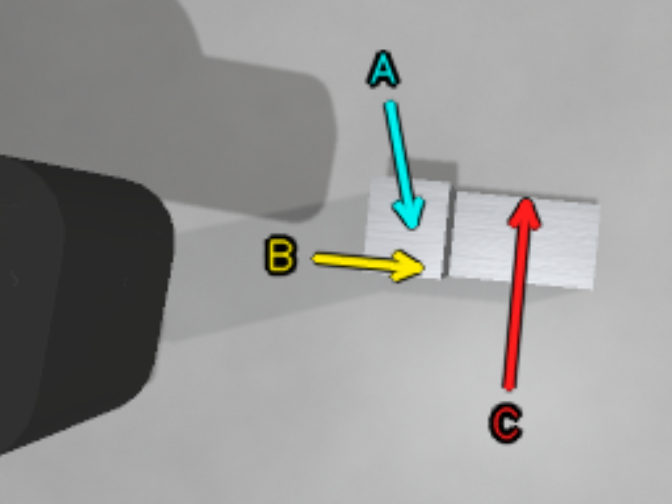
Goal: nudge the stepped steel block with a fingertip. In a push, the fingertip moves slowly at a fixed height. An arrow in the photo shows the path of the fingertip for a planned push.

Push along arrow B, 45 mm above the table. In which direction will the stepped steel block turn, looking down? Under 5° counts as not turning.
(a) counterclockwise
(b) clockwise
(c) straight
a
